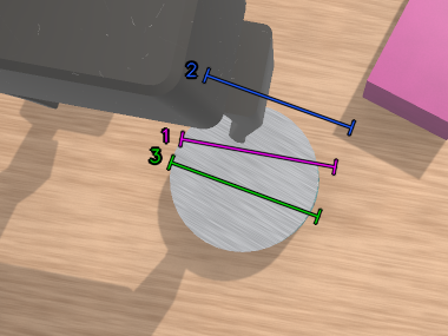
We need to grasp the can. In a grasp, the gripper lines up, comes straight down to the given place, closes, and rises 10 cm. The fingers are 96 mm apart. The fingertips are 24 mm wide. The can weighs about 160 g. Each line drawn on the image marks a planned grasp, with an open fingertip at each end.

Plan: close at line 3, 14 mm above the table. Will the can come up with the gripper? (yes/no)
yes
